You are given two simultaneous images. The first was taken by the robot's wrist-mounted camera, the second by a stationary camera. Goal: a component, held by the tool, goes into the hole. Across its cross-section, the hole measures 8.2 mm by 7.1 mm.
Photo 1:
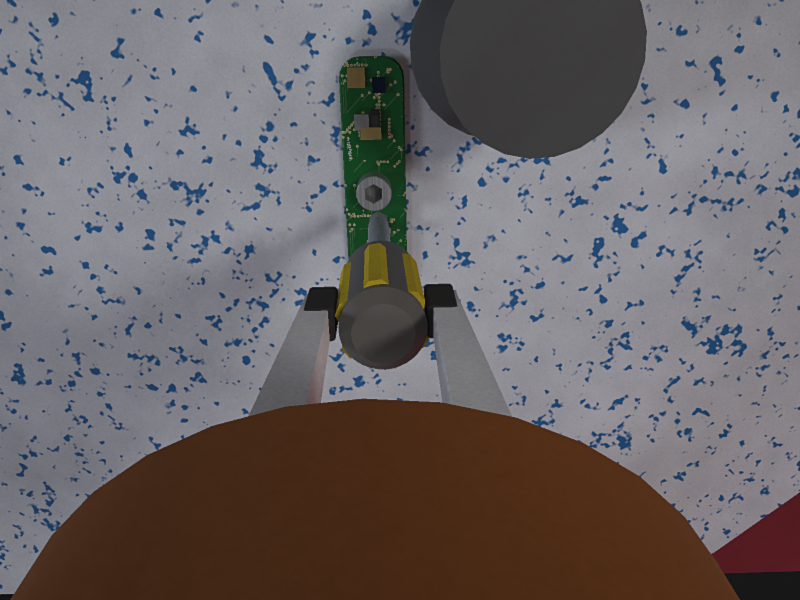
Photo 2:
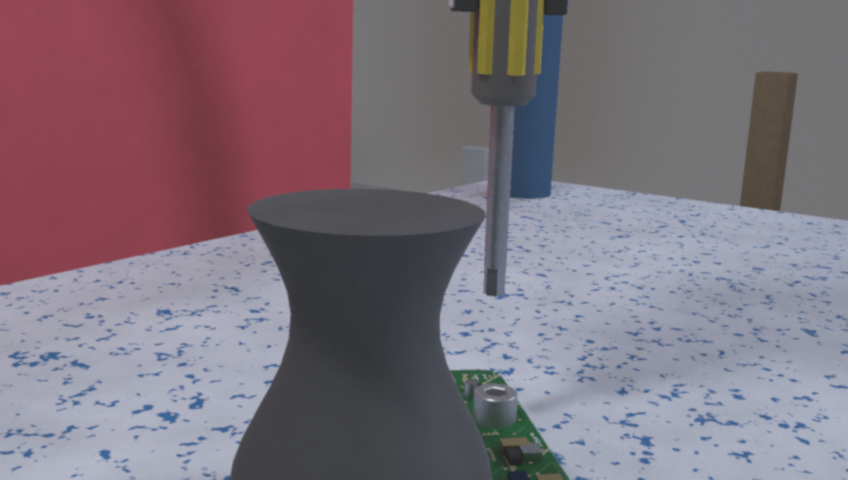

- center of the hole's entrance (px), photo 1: (373, 194)
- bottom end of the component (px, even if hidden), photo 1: (378, 220)
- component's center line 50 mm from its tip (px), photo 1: (379, 257)
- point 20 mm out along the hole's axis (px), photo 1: (373, 205)
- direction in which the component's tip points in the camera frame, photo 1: [-0.03, -0.34, 0.94]
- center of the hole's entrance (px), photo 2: (495, 391)
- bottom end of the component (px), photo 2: (493, 293)
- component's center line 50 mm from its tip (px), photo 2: (500, 149)
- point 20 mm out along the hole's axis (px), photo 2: (498, 337)
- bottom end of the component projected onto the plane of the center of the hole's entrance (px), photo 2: (488, 389)
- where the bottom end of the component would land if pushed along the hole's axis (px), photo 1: (378, 198)
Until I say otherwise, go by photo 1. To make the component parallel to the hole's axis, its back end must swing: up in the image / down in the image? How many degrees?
down, 2.5°
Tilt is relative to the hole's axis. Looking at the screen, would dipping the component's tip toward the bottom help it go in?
No
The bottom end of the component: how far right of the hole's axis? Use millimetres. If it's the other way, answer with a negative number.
2.1
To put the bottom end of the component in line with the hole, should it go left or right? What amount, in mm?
left, 2.1 mm
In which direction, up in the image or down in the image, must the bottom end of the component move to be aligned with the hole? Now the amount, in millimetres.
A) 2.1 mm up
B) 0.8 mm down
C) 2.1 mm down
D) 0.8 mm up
A
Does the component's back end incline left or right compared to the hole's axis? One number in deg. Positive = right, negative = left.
1.1
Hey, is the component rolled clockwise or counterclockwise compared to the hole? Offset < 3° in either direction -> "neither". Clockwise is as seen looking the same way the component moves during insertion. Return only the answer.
neither
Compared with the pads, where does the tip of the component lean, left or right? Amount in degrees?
left, 1.1°
